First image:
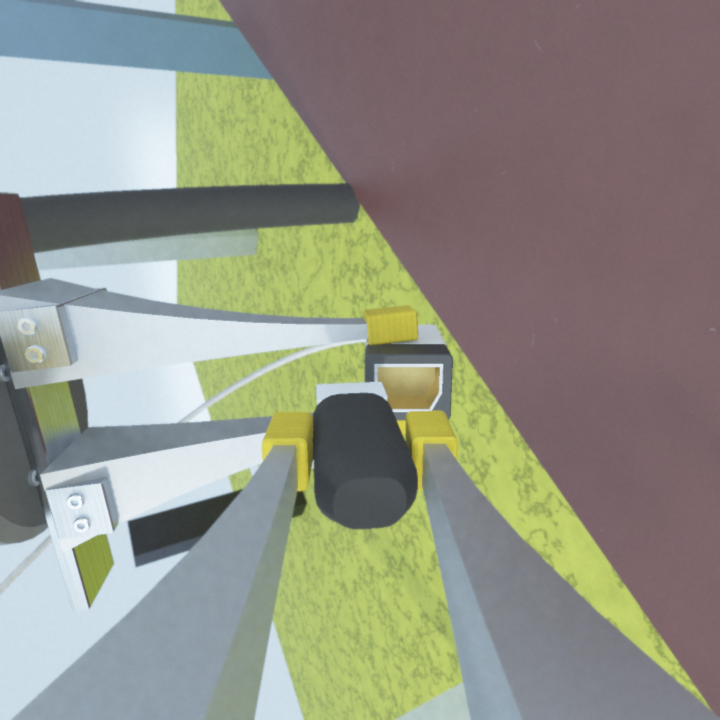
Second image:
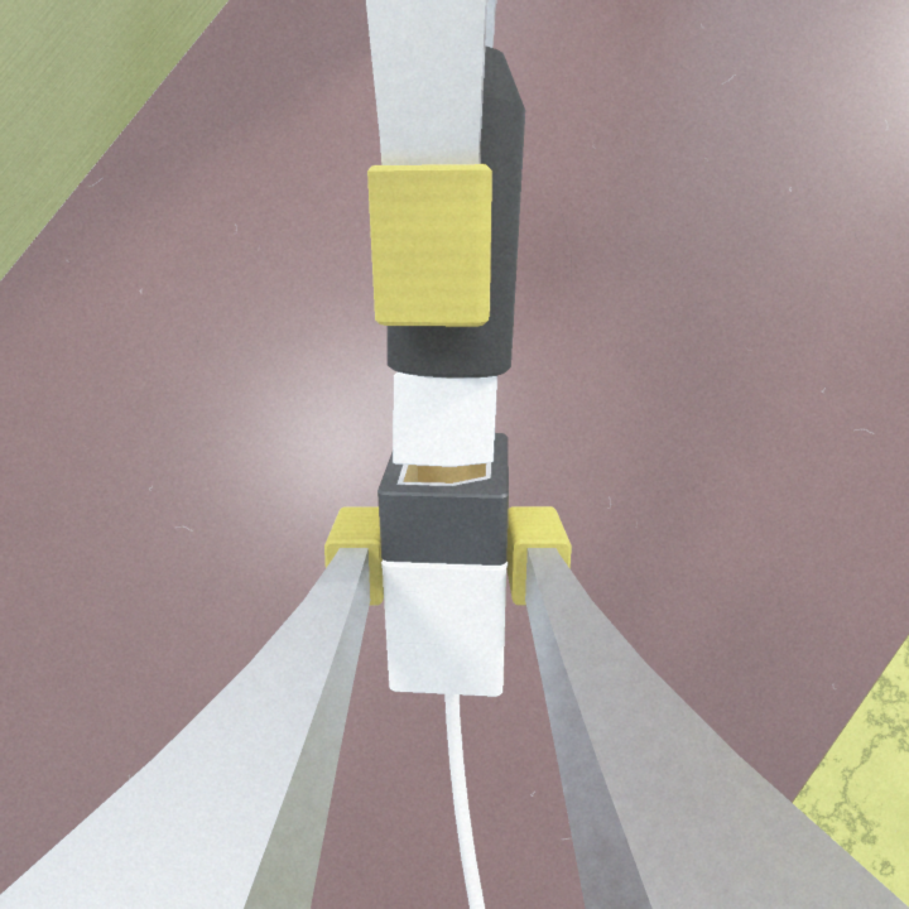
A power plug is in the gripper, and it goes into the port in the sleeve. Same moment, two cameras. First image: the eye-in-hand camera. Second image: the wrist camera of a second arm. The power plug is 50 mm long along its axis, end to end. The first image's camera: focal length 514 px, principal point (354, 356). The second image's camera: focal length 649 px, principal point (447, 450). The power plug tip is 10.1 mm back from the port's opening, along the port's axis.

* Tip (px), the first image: (349, 404)
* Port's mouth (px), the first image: (408, 388)
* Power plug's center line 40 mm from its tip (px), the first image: (364, 477)
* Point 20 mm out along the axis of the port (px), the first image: (412, 413)
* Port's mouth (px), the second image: (448, 459)
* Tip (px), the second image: (448, 447)
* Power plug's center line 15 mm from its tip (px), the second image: (450, 344)
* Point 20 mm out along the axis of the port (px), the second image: (447, 349)
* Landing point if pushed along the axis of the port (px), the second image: (448, 507)
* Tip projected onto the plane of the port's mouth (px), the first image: (350, 392)
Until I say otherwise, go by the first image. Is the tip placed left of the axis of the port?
Yes
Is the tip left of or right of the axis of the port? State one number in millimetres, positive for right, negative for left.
-17.4
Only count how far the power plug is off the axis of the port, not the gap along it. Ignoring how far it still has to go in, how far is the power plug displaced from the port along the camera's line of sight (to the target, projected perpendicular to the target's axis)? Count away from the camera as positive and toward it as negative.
+1.0 mm
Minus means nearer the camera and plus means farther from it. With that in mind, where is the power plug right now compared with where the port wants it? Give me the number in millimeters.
+1.0 mm
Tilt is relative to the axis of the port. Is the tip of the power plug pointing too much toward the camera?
Yes
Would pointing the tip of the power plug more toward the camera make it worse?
Yes
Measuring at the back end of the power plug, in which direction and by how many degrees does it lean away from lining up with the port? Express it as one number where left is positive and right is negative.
-7°
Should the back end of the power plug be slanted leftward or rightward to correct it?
It should be slanted leftward.
